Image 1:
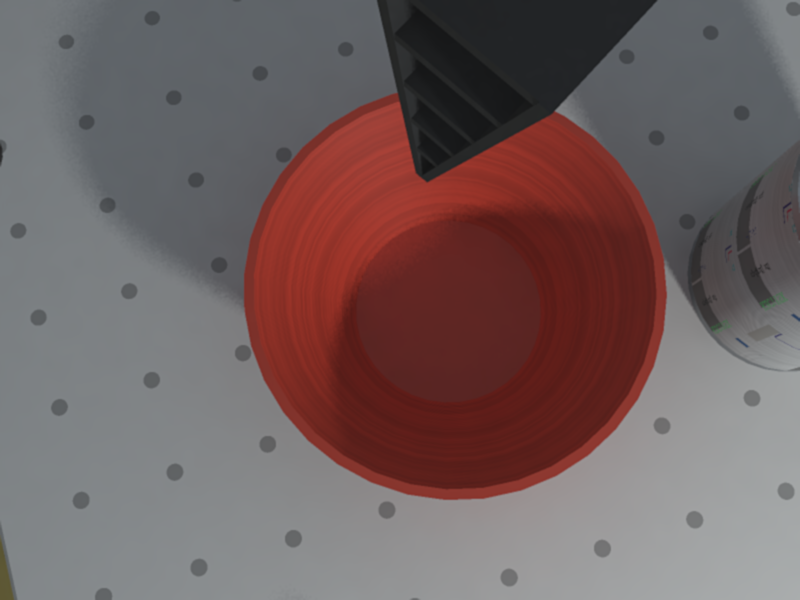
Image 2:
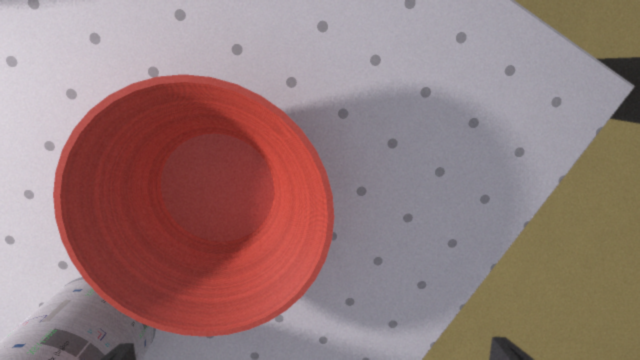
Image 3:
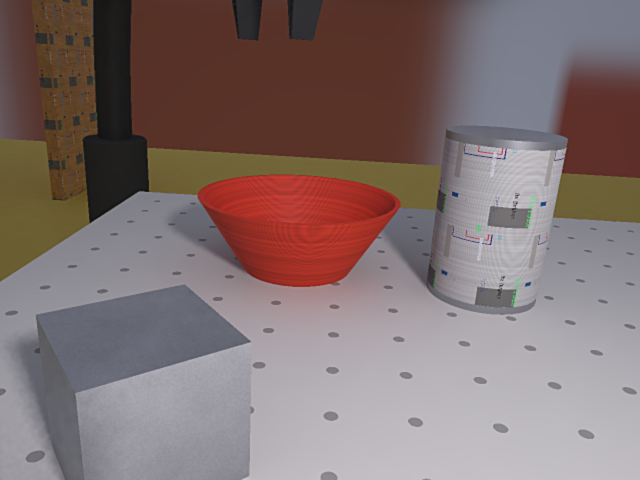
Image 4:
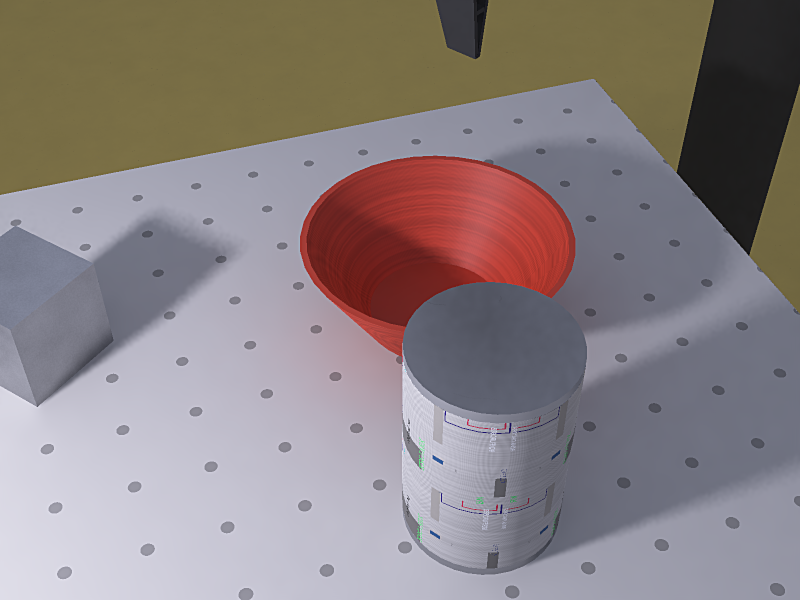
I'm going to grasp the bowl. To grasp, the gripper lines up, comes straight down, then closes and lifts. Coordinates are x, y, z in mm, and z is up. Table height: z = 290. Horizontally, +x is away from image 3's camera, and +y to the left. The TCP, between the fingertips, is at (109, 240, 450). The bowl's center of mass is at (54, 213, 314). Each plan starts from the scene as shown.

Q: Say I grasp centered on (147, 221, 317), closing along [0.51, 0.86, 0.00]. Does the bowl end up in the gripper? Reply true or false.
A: false

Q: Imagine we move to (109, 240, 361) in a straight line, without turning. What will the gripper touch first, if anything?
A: Nothing

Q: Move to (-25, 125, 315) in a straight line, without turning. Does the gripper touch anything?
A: Yes
